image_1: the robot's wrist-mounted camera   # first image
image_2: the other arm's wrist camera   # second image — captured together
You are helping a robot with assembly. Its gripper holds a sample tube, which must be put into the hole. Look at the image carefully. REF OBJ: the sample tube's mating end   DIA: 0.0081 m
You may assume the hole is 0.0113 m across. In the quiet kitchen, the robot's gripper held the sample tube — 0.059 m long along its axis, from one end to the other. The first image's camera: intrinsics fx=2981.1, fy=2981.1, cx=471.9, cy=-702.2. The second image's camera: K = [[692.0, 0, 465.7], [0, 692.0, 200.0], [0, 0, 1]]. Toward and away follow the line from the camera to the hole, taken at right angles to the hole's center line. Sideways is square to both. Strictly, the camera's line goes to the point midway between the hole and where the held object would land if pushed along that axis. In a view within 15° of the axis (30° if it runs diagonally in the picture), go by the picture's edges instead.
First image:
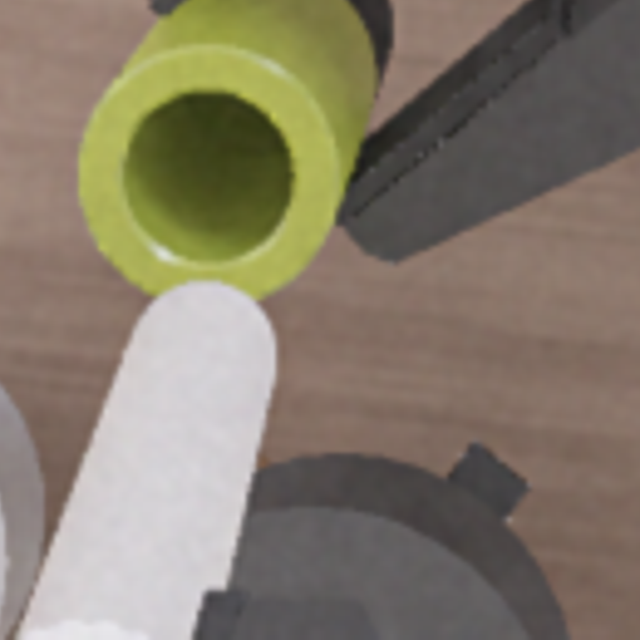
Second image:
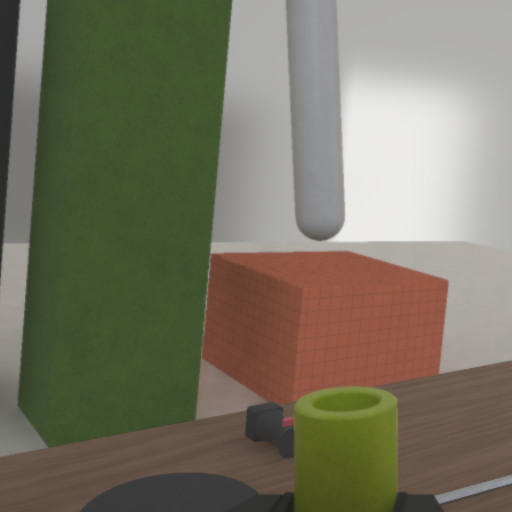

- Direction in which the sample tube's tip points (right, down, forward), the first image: [0.02, 0.01, 1.00]
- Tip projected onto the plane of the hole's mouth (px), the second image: (322, 404)
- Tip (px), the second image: (321, 240)
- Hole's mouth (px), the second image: (346, 400)
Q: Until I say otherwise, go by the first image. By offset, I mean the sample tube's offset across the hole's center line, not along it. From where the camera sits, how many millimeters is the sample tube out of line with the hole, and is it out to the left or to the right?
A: 4.2 mm, to the right
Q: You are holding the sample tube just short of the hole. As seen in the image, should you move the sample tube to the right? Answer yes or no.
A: No
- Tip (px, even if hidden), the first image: (210, 335)
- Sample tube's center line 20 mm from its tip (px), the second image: (316, 118)
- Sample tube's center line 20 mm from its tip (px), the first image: (168, 472)
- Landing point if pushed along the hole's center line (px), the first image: (270, 197)
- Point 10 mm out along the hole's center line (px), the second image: (346, 341)
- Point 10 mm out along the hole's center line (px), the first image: (184, 222)
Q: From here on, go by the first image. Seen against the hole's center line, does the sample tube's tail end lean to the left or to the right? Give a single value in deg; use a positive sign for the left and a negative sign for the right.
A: -2.3
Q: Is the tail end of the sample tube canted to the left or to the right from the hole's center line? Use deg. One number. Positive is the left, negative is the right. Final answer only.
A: -2.3
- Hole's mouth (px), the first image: (207, 178)
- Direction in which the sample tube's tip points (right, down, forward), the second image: [0.03, 1.00, 0.04]
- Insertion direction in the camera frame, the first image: [0.06, 0.02, 1.00]
